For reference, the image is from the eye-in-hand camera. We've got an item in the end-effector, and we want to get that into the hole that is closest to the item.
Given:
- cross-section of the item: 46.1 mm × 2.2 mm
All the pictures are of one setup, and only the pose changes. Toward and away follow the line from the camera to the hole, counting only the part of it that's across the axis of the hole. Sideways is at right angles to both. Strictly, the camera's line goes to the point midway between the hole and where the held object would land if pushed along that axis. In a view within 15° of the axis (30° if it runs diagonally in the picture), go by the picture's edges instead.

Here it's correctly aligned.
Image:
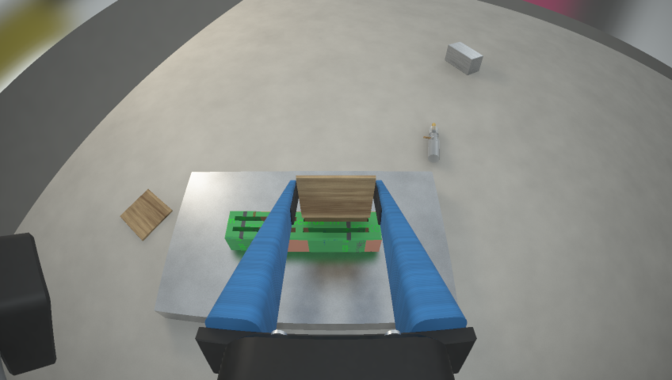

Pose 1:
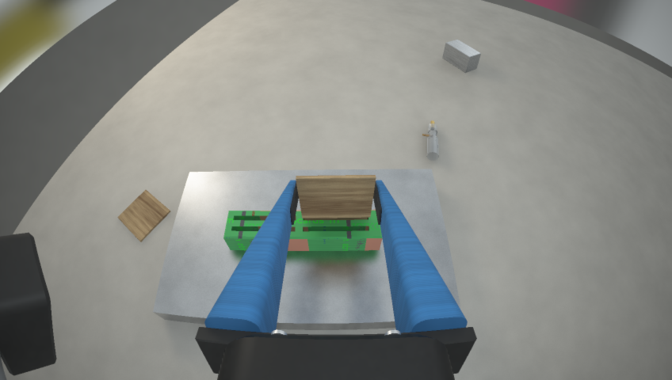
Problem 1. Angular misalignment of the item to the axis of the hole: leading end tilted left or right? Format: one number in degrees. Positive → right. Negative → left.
0

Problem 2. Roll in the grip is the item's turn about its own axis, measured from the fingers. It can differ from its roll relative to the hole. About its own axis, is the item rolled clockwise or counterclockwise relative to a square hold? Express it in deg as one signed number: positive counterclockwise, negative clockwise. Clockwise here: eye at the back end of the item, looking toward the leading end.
1

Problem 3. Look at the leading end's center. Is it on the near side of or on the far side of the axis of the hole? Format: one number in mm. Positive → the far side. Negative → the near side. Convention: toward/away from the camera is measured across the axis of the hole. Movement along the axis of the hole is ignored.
0

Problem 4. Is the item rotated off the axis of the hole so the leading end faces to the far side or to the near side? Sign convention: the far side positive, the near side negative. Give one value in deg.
0

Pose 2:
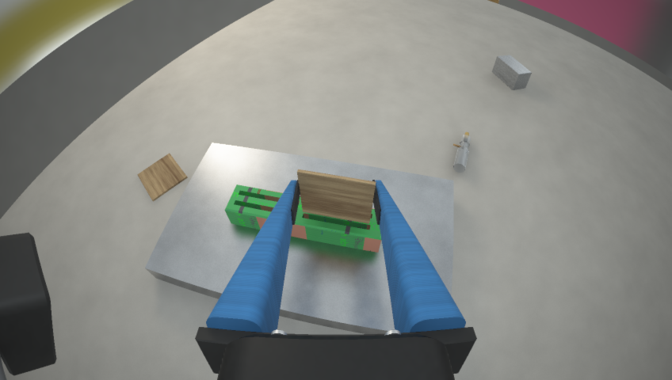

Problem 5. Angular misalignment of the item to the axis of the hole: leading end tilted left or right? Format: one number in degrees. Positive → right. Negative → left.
0

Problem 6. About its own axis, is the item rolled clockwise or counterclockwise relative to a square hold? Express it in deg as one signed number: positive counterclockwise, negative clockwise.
-12

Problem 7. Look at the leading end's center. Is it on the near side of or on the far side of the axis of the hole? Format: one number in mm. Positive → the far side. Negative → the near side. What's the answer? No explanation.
0

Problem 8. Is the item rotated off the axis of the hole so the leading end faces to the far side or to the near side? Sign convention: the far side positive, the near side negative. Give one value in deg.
0

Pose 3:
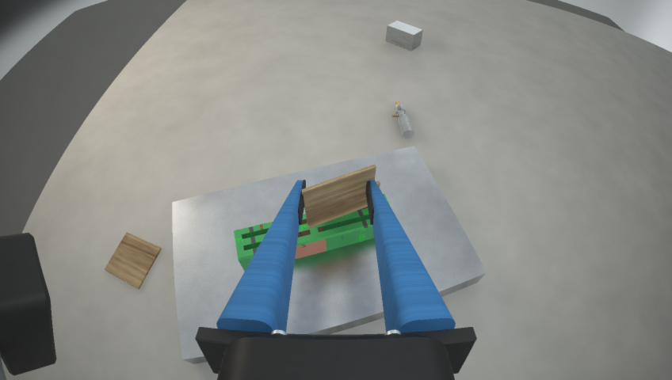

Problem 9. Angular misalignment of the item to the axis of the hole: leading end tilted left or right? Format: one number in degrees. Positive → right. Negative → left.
1

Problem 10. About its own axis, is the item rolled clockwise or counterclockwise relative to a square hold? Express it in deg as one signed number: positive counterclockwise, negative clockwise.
23

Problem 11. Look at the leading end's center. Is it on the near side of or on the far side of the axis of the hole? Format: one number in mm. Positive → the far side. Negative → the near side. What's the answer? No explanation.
-2

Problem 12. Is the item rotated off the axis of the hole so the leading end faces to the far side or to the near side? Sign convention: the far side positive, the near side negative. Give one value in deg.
2

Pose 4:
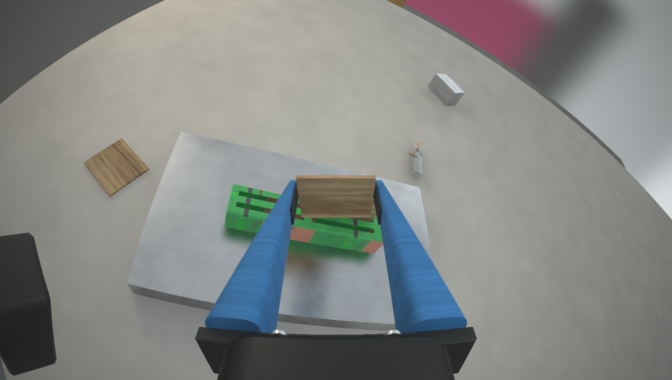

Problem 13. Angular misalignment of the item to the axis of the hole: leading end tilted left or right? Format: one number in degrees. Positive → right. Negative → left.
17

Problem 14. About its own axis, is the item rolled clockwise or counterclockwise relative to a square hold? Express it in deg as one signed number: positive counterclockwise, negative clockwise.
0

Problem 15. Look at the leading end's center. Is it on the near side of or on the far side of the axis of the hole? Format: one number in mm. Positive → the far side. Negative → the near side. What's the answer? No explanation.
-7

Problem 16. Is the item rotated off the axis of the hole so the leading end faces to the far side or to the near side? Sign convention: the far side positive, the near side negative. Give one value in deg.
10

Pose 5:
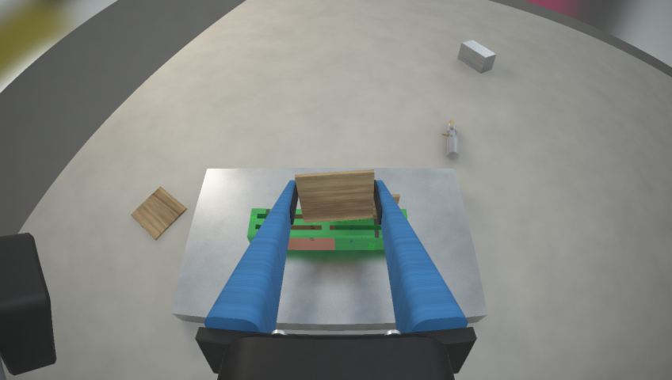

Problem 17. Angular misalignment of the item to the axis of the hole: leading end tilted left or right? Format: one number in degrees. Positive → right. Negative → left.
4

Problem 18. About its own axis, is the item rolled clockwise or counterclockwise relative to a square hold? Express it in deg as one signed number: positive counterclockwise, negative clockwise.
2

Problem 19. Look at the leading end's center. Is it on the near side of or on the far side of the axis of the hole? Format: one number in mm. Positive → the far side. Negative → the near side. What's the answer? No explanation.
-3

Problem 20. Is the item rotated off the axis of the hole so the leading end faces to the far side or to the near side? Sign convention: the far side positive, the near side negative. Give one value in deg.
-7

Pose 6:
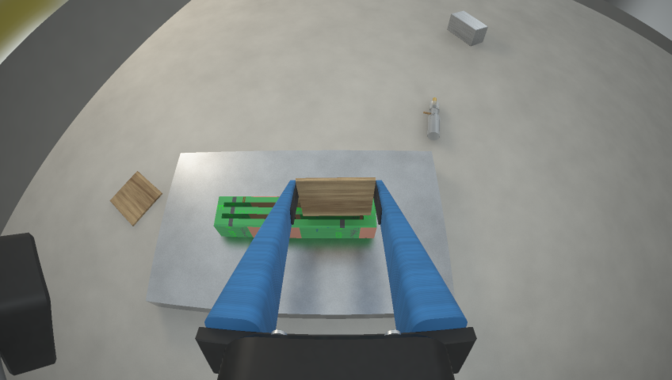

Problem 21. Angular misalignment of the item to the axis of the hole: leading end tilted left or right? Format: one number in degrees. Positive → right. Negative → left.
1

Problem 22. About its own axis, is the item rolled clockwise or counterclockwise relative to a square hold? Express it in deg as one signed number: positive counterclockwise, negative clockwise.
0

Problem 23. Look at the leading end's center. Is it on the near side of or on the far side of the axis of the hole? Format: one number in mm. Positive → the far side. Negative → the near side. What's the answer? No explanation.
0

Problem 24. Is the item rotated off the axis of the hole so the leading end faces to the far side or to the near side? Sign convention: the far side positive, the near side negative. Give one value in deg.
-2

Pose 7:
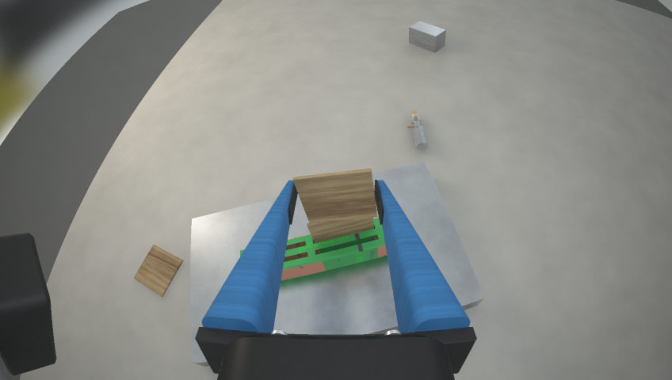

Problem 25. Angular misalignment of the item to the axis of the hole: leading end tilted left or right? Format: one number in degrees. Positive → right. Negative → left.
1

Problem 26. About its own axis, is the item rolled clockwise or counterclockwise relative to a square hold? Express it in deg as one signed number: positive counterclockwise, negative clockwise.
-1

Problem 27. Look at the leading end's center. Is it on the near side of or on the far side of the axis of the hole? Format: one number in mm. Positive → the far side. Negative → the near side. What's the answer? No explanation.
5

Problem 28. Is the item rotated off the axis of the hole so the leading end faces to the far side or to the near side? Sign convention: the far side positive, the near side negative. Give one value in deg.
-8
